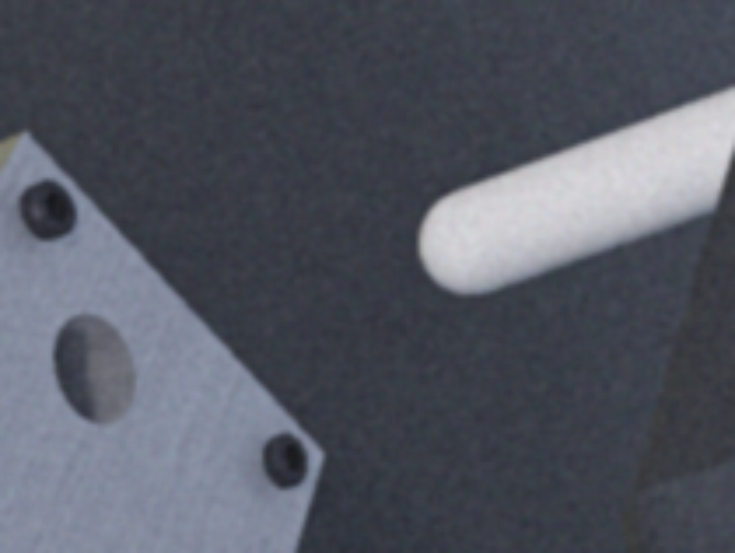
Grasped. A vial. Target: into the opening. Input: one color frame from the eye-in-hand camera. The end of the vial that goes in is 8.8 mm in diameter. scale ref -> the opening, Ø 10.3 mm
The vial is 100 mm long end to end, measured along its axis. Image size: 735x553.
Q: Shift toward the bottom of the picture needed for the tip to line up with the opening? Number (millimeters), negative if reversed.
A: -1.5
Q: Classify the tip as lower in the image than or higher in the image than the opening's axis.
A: Lower
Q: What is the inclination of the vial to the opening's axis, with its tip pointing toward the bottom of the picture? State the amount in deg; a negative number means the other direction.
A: -1
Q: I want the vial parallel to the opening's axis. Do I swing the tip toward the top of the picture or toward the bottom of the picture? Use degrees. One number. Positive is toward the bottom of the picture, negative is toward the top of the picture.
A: 1
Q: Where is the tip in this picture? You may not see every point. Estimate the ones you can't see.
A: (428,257)
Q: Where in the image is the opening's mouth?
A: (95,368)
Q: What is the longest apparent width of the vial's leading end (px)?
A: 47
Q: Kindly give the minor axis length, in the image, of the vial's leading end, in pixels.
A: 22
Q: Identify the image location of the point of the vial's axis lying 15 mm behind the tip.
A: (584,200)
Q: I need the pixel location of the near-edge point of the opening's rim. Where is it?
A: (57,383)
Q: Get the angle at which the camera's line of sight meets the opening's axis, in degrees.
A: 51
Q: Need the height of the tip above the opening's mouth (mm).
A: 34.8
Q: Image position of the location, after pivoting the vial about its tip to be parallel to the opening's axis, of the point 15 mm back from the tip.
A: (582,198)
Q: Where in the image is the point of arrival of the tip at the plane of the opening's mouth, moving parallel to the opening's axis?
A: (100,384)
